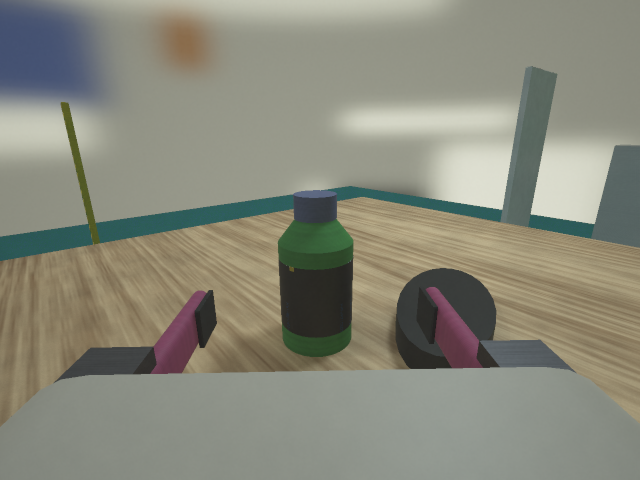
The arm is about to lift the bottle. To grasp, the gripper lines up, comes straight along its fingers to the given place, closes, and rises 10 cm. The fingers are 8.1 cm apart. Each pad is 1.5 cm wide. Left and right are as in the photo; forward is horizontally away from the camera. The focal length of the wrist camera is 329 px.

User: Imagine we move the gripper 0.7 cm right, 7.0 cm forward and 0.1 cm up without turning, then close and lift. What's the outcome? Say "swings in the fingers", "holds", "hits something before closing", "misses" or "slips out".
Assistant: slips out

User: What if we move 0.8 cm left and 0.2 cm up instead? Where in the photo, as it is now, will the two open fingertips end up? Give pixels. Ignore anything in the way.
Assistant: (193, 303) and (396, 300)

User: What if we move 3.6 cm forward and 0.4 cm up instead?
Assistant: (235, 264) and (397, 261)

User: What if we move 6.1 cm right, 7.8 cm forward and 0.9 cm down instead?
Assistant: (350, 256) and (477, 255)

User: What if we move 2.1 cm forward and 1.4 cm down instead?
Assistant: (232, 311) and (402, 308)
